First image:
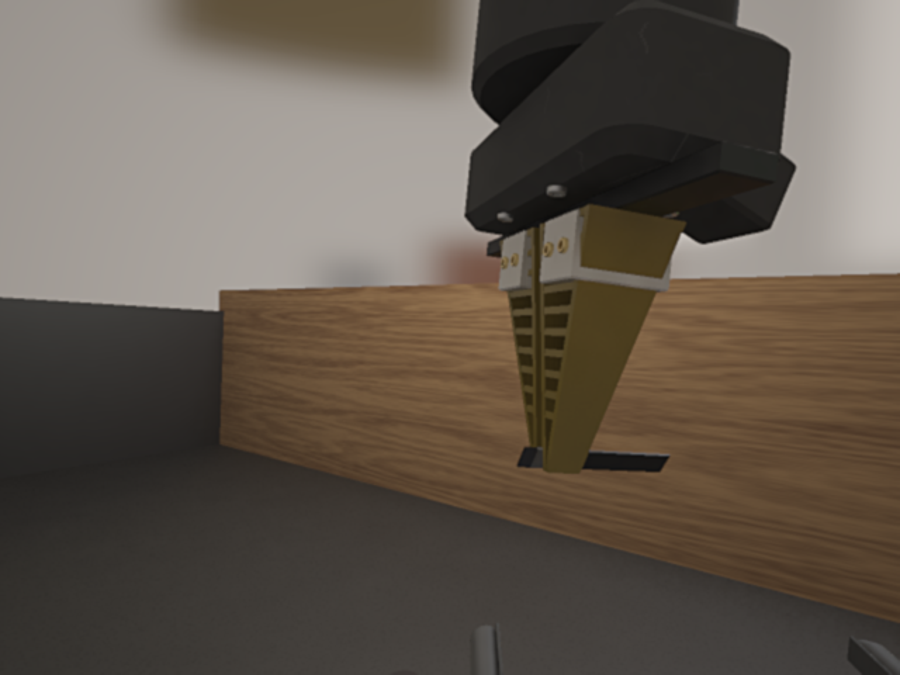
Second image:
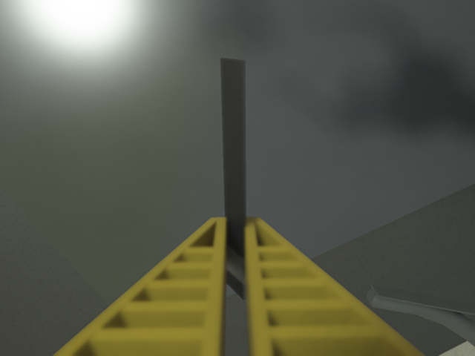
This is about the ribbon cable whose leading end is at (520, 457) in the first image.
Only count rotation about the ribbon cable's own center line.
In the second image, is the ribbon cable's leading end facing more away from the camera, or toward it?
Away

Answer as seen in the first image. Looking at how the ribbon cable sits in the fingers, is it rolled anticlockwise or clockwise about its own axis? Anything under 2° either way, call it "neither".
Clockwise

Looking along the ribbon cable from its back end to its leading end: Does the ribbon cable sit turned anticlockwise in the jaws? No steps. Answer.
Yes
